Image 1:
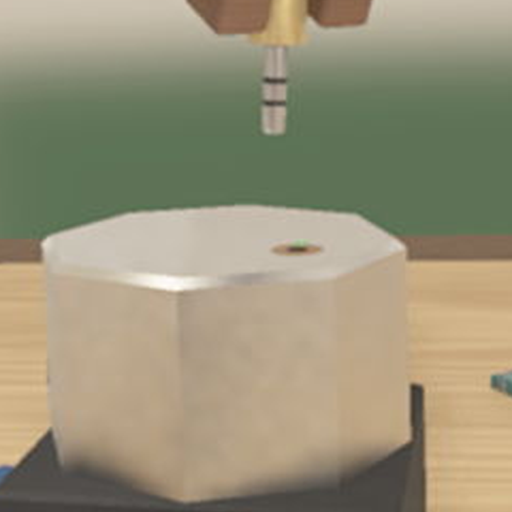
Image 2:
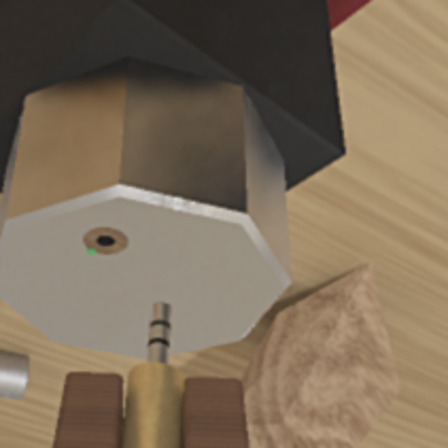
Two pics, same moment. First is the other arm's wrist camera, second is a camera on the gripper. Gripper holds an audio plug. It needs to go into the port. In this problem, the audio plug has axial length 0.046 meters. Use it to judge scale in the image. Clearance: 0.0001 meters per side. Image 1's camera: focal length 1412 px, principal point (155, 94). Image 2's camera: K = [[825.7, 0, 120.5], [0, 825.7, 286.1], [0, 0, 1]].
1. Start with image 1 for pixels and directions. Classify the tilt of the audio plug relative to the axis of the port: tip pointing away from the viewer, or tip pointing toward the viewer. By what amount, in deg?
Away, 2°
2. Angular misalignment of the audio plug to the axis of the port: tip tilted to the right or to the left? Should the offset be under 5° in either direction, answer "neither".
neither
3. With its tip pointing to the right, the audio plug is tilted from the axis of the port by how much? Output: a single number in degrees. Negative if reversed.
-4
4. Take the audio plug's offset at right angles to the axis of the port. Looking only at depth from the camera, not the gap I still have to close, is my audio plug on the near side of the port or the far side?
It's on the near side.
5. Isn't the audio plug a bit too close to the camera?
Yes
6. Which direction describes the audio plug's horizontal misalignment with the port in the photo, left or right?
Left
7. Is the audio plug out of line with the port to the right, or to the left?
left
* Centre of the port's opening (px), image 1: (297, 249)
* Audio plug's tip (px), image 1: (273, 132)
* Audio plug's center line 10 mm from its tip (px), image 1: (275, 67)
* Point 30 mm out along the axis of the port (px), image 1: (291, 70)
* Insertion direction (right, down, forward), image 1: [0.04, 0.99, 0.10]
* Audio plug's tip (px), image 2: (161, 305)
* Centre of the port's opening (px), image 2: (105, 241)
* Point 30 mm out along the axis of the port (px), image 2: (94, 379)
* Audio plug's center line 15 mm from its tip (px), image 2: (155, 383)
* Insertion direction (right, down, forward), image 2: [0.05, -0.84, 0.55]
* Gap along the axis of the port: 22.0 mm
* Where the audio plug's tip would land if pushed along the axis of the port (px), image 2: (165, 202)
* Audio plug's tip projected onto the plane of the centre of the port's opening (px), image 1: (277, 272)
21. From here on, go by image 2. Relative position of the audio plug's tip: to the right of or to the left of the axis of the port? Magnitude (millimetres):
Right, 10.7 mm
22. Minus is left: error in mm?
10.7 mm
